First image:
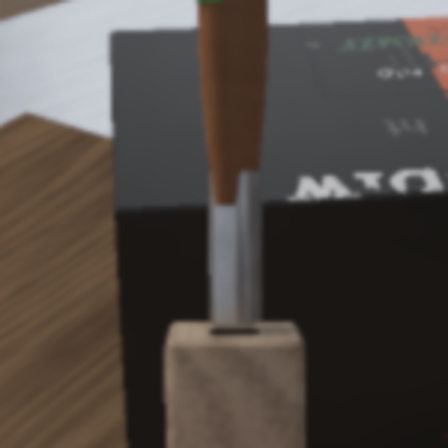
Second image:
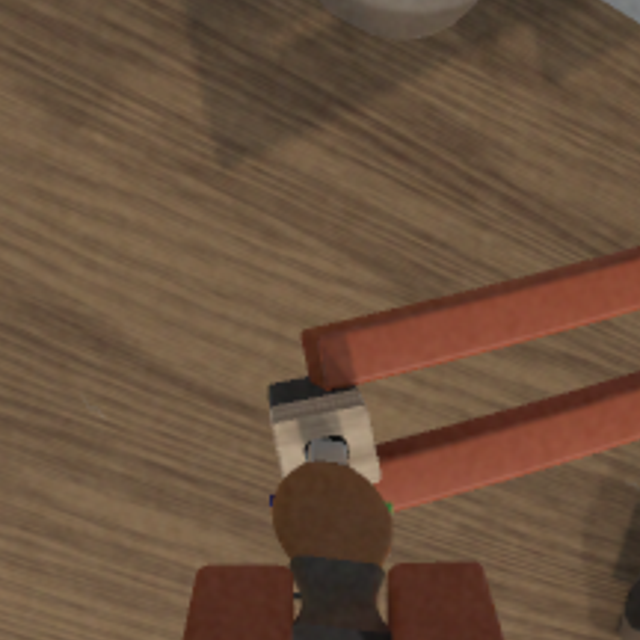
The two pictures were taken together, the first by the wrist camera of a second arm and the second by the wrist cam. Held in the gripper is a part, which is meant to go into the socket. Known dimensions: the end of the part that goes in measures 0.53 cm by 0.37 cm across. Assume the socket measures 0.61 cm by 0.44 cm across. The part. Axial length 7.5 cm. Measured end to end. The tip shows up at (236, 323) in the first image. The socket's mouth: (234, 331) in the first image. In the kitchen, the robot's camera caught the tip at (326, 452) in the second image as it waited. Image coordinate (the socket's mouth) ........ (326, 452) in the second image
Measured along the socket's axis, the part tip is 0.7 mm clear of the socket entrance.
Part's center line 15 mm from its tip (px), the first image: (235, 157)
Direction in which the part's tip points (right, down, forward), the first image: [0.00, 0.97, -0.22]
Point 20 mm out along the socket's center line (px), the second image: (336, 485)
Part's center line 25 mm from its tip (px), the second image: (330, 497)
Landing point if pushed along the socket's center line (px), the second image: (326, 451)
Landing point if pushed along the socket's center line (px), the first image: (236, 331)
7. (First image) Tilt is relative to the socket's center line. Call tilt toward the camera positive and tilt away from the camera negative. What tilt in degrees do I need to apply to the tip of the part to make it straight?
-2°
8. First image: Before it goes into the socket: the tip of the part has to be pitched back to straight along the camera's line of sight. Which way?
Away from the lens
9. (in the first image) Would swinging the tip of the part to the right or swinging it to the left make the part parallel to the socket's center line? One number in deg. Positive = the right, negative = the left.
0
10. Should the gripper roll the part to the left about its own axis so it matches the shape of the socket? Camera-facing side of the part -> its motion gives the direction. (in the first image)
No
